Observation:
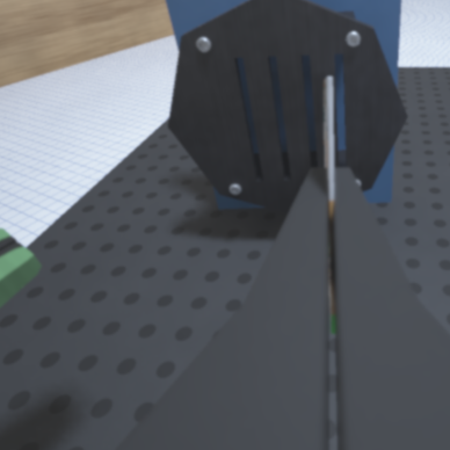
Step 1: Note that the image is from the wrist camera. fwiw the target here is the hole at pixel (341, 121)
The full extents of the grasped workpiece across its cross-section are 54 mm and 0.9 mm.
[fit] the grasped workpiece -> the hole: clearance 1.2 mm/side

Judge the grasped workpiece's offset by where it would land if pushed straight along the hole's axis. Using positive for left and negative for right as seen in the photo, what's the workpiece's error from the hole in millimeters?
+6.7 mm

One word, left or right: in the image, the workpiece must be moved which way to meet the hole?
right

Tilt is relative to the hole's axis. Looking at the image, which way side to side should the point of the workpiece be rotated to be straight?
Right

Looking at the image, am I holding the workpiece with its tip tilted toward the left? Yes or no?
Yes

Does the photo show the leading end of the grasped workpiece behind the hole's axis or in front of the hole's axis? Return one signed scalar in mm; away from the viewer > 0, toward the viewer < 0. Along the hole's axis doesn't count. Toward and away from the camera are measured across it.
+6.8

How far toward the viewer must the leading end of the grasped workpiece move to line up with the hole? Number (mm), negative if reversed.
+6.8

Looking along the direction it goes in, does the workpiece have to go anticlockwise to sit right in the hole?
Yes

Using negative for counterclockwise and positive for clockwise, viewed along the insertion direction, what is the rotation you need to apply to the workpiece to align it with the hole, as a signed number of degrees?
-2°

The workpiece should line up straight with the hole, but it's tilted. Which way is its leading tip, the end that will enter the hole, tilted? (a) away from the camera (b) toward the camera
a

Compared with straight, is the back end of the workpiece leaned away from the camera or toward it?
Toward the camera

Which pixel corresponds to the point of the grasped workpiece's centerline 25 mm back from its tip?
(326, 160)

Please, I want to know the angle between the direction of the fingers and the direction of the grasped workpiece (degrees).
19

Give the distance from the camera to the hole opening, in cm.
17.2 cm

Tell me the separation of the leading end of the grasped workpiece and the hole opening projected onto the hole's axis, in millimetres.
11.7

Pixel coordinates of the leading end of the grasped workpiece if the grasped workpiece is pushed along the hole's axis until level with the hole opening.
(325, 136)

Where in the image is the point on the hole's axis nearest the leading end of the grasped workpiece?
(341, 134)
